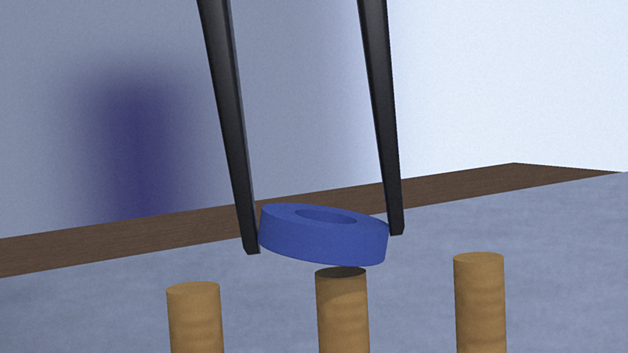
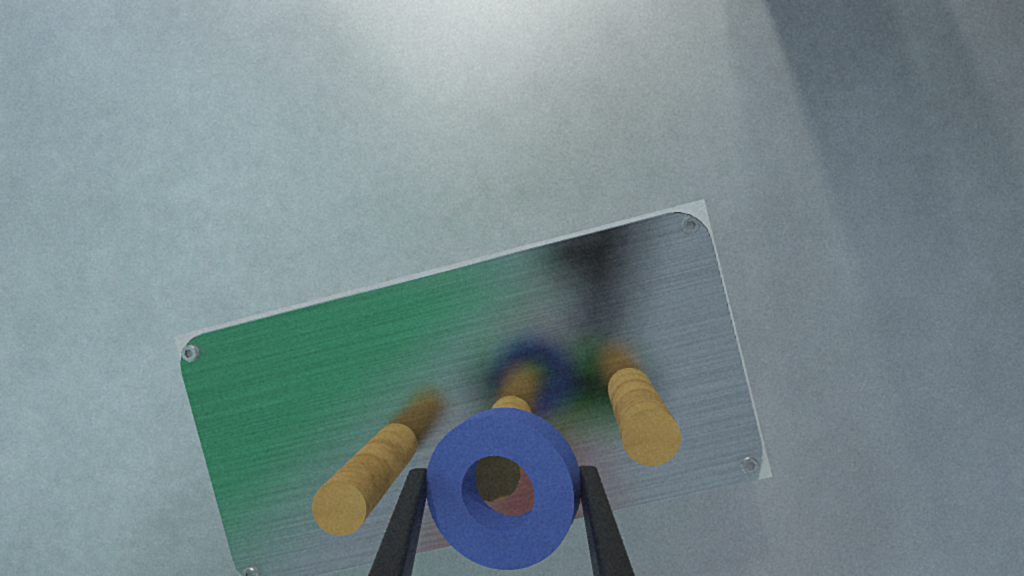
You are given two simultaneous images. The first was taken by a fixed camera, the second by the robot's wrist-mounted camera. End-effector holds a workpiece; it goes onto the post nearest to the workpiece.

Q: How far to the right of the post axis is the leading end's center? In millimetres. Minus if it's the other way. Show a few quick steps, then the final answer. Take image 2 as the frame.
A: Leading end at (509, 479), post at (491, 473)
Gap along the axis ≈ 6.3 mm
Pushed straight on, it lands at (511, 471)
Its miss has a component of 18.3 px to the right
Scale that way ≈ 4.24 px/mm
Offset = 18.3 / 4.24 = 4.3 mm
=> +4.3
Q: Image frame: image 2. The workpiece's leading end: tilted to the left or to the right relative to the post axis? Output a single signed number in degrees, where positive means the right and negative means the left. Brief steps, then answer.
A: Leading end at (509, 479)
10 mm back along its center line: (495, 495)
If it were straight, that would be at (505, 495)
The difference has a component of 9.1 px to the left
At about 4.72 px/mm, that's 9.1 / 4.72 = 1.9 mm
Its tail end leans asin(1.9 / 10) = 11° that way, so its leading end points to the right
=> +11
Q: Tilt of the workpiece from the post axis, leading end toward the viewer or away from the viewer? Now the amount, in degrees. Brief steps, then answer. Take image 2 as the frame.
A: Leading end at (509, 479)
10 mm back along its center line: (495, 495)
If it were straight, that would be at (505, 495)
The difference has a component of 2.8 px away from the viewer
At about 4.59 px/mm, that's 2.8 / 4.59 = 0.6 mm
Its tail end leans asin(0.6 / 10) = 3° that way, so its leading end points toward the viewer
=> Toward, 3°
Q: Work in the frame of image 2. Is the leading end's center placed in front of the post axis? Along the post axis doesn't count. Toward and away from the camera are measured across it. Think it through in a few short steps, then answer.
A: Image 2: leading end at (509, 479), post at (491, 473)
Image 1: leading end at (320, 249), post at (340, 271)
Let g be the gap along the axis, d the offset away from image 2's camera, and s the offset to the right in image 2
s ≈ 4.3 mm
In image 2 it looks 0.0 mm out along the axis: 0.33 g + 0.94 d - 0.04 s = 0.0
In image 1 it looks 5.9 mm out along the axis: 0.97 g + 0.22 d + 0.07 s = 5.9
Solving: g = 6.2 mm, d = -2.0 mm
=> Yes
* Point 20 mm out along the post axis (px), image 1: (336, 196)
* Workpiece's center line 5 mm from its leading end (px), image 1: (323, 231)
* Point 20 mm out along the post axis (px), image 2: (480, 505)
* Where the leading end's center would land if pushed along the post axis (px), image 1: (322, 273)
